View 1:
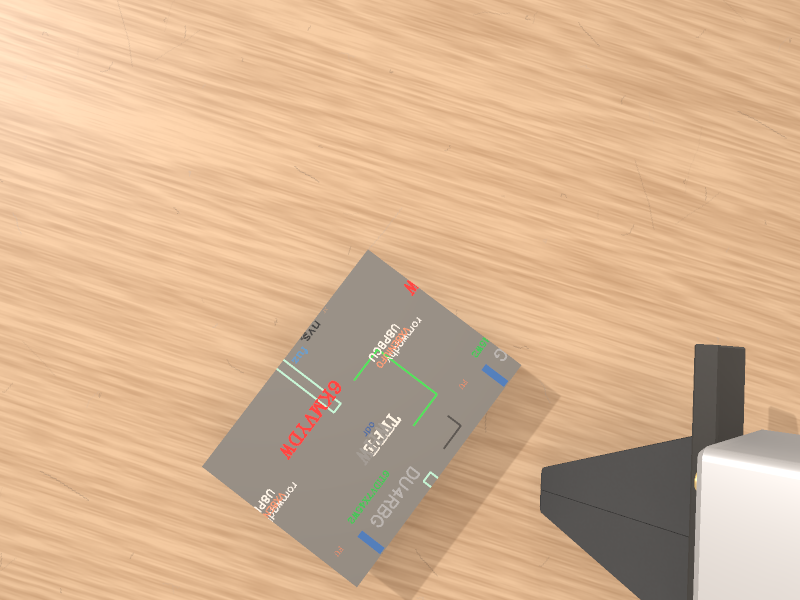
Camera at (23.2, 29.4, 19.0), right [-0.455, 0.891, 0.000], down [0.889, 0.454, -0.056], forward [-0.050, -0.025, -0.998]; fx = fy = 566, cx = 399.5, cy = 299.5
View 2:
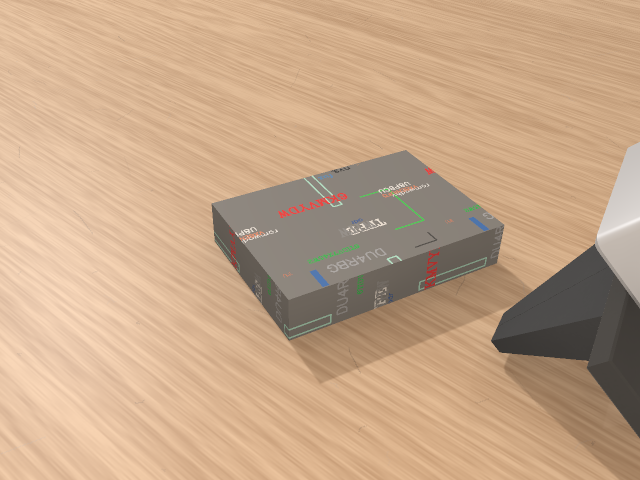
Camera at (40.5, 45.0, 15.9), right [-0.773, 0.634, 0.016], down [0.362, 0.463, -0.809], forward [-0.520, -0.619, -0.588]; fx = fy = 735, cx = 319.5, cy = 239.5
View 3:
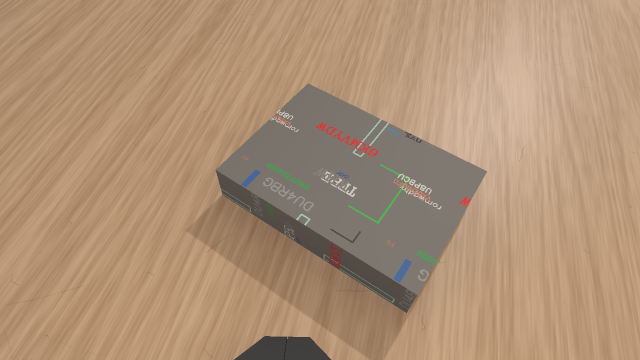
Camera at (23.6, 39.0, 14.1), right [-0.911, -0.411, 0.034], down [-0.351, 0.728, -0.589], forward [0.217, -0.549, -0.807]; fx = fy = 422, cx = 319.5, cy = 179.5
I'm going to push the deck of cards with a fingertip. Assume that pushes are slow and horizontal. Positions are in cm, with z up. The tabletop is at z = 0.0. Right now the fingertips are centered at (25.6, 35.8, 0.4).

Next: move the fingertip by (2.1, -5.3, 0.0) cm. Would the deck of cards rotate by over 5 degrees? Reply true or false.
true
